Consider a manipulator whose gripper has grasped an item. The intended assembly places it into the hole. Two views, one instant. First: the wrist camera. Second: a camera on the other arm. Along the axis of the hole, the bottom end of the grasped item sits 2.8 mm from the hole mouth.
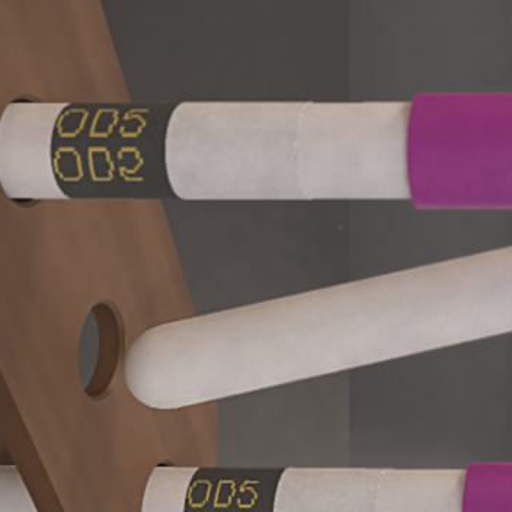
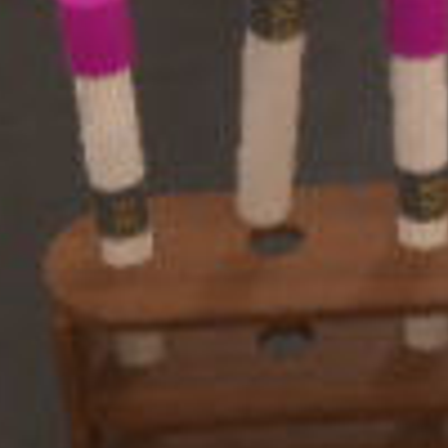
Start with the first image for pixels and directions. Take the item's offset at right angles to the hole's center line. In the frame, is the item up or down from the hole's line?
It's down from the line in the frame.
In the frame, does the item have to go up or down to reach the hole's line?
It has to go up in the frame.
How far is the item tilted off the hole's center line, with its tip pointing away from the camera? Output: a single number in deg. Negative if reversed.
-4
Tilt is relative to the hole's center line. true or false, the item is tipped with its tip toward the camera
true
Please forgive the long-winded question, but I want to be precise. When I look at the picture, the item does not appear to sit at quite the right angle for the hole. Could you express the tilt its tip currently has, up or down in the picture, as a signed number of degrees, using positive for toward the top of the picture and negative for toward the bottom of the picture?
-13°
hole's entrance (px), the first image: (102, 349)
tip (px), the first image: (127, 375)
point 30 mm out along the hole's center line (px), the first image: (395, 351)
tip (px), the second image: (263, 218)
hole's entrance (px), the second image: (275, 238)
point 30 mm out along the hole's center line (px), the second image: (261, 82)
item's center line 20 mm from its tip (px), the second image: (268, 132)
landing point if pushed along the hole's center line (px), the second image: (264, 232)
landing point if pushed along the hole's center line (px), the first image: (100, 375)
